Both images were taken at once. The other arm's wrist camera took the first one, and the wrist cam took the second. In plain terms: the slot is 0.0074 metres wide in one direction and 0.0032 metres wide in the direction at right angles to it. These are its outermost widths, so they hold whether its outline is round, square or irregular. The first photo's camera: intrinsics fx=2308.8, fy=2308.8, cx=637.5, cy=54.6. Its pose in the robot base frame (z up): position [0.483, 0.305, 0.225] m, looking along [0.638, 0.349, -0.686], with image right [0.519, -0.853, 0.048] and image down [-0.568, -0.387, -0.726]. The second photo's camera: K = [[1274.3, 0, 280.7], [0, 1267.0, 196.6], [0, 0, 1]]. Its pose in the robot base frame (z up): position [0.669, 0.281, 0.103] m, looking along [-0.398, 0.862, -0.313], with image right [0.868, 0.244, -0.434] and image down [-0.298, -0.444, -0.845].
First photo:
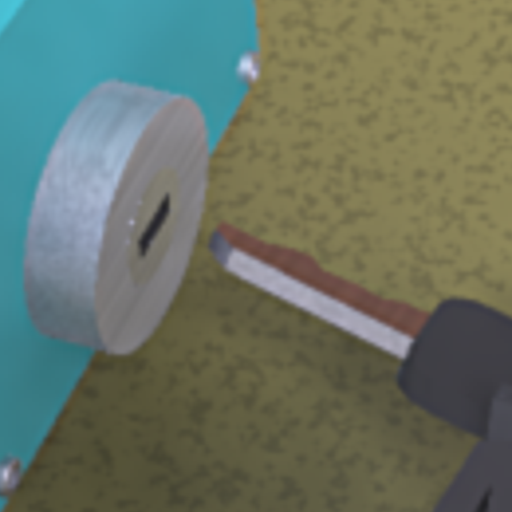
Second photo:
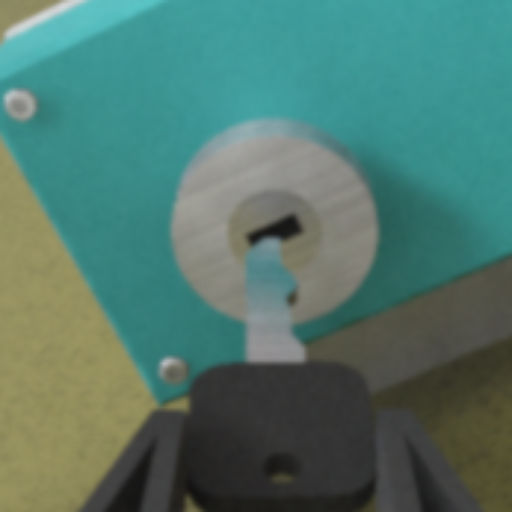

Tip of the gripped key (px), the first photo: [214, 233]
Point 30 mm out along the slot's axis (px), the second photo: [273, 334]
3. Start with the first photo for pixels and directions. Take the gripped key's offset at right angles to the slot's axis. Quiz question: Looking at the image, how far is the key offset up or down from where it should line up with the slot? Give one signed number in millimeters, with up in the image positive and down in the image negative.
+0.7 mm
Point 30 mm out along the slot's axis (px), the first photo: [428, 293]
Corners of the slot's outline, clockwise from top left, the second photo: [244, 234], [294, 212], [304, 232], [255, 254]
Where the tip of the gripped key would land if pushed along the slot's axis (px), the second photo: [271, 226]
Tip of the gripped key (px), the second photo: [271, 246]
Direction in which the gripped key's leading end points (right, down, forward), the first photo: [-0.90, -0.44, 0.05]
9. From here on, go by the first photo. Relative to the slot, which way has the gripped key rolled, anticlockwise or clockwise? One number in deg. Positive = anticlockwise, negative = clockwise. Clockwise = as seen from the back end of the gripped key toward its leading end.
-26
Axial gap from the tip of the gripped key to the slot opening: 6.8 mm
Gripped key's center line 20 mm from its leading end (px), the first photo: [388, 321]
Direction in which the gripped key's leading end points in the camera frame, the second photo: [-0.03, -0.58, 0.82]
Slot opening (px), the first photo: [154, 225]
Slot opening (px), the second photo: [274, 233]
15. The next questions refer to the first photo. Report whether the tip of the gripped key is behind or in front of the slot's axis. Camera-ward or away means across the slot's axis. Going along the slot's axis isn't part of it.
In front
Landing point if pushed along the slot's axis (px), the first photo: [153, 218]
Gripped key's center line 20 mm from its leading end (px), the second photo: [276, 352]
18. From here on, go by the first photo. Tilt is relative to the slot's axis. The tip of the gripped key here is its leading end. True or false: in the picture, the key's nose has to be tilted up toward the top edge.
False
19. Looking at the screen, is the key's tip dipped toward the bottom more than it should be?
No
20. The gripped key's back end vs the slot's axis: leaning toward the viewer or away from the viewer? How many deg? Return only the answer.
8° away
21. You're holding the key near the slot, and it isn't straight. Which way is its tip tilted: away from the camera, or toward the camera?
toward
